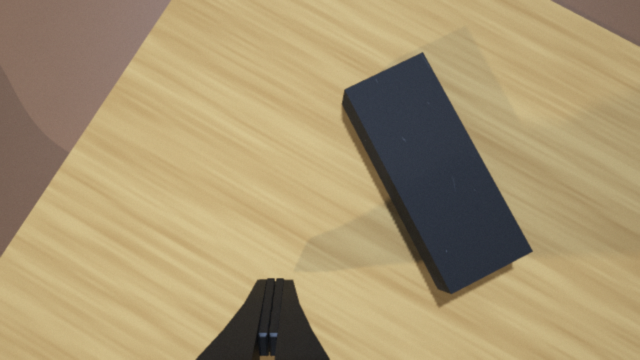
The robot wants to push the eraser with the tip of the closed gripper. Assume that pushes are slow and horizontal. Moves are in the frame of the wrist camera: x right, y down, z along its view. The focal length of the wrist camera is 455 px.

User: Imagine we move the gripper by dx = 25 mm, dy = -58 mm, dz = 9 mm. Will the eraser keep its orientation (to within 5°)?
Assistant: No.
